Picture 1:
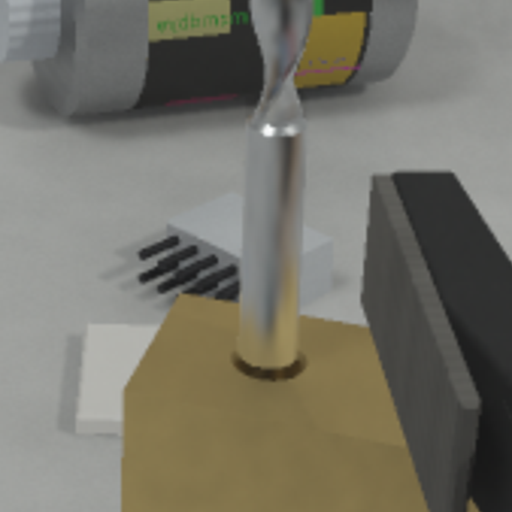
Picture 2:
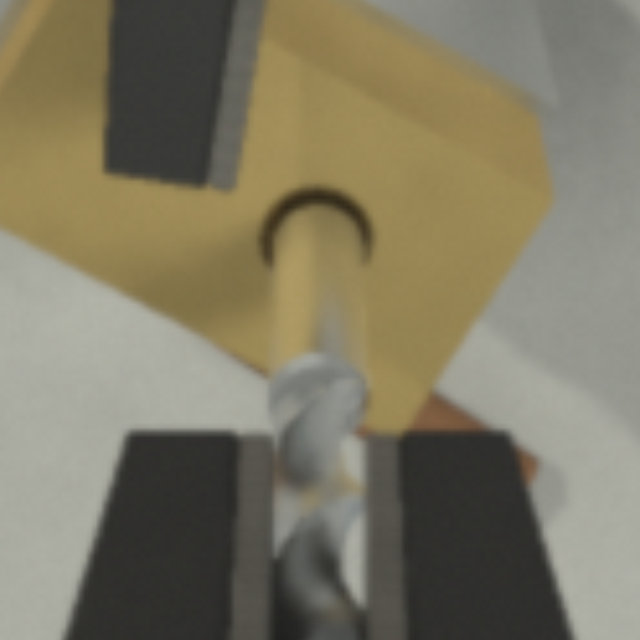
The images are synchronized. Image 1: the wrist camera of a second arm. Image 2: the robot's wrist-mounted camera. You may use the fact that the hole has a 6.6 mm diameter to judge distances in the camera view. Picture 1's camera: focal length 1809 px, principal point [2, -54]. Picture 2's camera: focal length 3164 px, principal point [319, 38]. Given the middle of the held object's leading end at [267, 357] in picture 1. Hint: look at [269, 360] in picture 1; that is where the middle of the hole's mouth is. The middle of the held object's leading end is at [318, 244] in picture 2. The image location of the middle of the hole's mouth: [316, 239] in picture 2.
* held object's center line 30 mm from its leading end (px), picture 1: [278, 84]
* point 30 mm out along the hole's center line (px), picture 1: [280, 87]
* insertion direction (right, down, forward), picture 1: [0.01, 0.95, 0.32]
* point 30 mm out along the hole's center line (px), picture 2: [316, 422]
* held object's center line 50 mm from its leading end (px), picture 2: [317, 585]
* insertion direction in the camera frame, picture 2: [0.00, -0.29, 0.96]
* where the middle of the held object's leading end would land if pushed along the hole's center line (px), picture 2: [318, 243]
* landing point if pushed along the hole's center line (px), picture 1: [267, 358]
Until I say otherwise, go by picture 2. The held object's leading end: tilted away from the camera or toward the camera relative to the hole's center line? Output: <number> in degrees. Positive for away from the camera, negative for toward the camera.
0
